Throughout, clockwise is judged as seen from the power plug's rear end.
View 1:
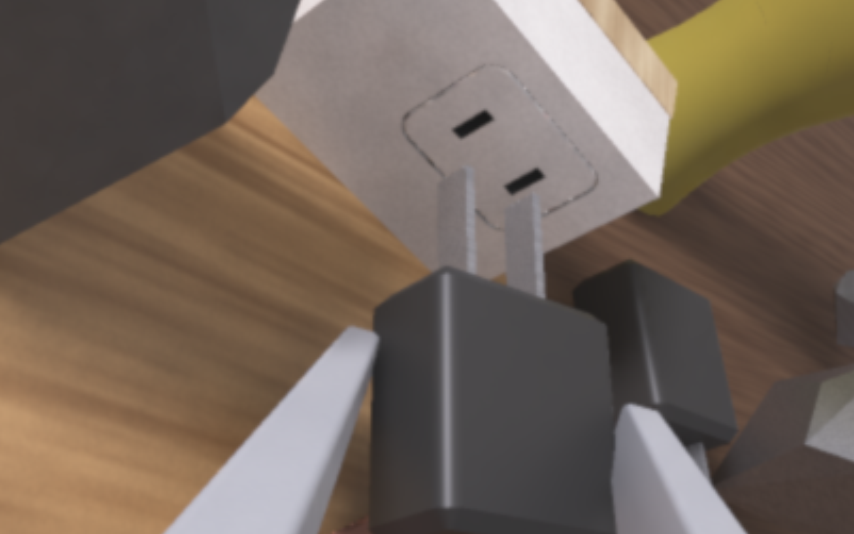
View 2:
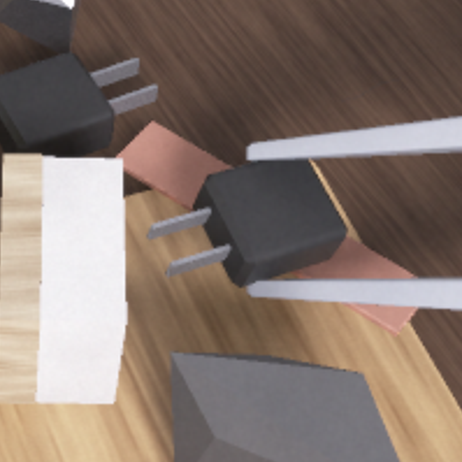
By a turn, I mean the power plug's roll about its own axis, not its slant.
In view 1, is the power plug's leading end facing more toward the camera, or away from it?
Away
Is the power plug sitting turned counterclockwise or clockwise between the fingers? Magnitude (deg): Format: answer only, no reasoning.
Clockwise, 31°
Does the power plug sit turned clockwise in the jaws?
Yes
